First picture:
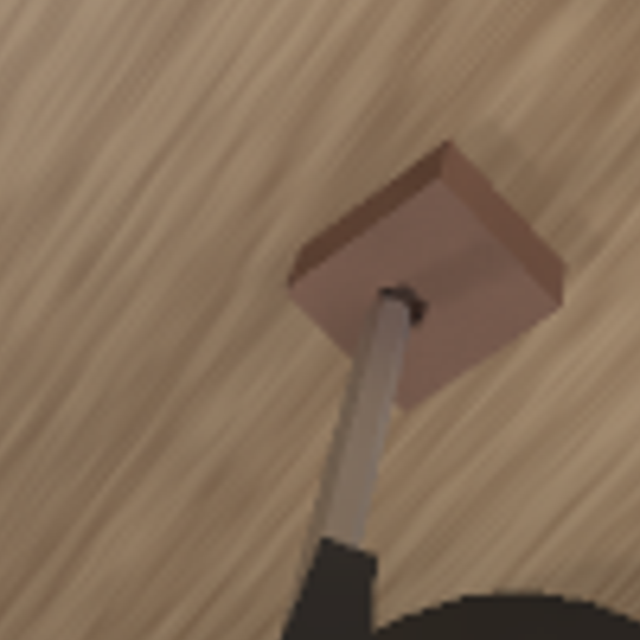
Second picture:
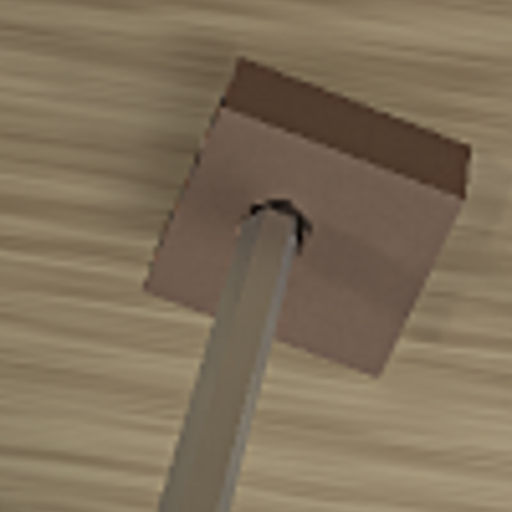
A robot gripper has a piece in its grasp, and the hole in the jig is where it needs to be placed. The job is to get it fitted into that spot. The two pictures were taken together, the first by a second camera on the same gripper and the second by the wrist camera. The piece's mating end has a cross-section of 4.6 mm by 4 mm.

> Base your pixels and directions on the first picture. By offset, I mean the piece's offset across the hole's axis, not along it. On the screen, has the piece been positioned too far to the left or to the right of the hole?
It has been positioned too far to the left.
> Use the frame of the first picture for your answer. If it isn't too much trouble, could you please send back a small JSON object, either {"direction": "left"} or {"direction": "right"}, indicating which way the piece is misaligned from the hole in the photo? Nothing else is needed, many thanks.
{"direction": "left"}
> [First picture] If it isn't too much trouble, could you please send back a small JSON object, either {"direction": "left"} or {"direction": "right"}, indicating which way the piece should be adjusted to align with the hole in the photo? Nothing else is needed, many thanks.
{"direction": "right"}
